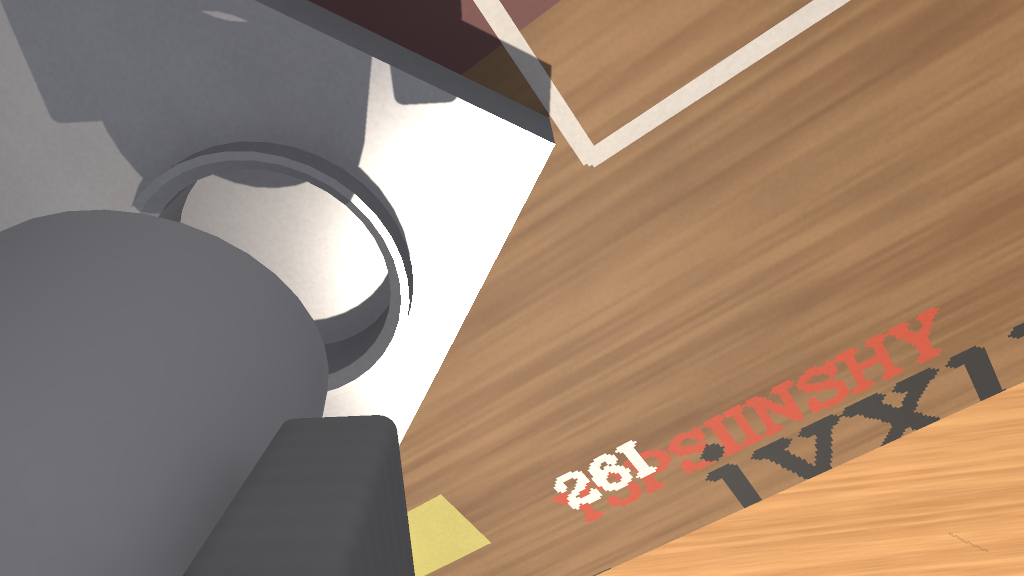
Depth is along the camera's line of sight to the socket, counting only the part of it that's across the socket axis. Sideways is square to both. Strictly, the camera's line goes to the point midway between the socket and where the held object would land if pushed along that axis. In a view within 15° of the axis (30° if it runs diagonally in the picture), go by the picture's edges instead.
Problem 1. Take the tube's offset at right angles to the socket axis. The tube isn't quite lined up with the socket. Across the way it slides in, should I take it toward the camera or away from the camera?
away
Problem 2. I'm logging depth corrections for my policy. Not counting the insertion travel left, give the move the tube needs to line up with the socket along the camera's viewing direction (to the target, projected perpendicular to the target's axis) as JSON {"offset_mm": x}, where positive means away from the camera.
{"offset_mm": 5.7}
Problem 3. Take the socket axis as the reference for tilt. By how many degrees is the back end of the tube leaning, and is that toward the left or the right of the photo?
8.0°, toward the right.
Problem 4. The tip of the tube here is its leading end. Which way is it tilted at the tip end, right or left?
left
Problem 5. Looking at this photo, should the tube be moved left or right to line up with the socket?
It should be moved right.
